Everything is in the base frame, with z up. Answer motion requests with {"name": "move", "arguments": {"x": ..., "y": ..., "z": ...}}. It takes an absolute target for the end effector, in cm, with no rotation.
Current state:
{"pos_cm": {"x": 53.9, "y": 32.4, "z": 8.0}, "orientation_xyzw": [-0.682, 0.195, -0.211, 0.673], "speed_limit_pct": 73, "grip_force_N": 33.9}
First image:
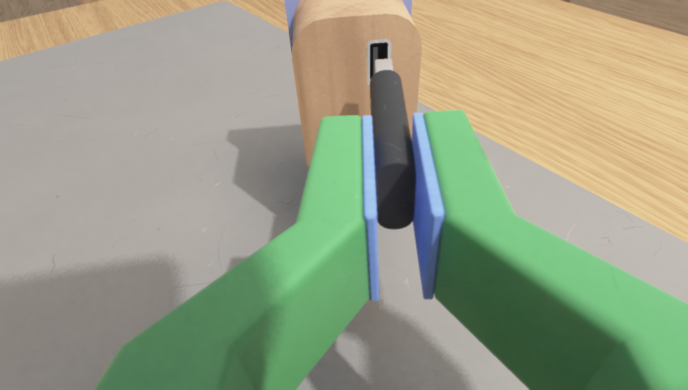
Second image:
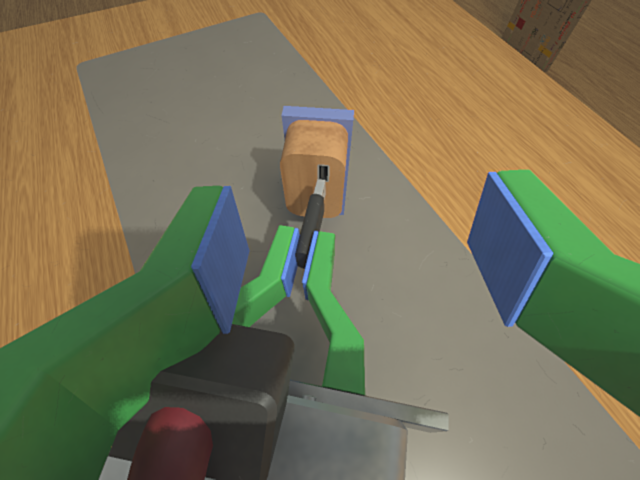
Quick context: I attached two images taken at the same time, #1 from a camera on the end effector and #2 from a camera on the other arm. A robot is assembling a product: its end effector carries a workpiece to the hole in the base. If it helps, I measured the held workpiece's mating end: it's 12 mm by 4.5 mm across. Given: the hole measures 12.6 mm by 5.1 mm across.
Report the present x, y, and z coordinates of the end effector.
{"x": 53.9, "y": 32.4, "z": 8.0}
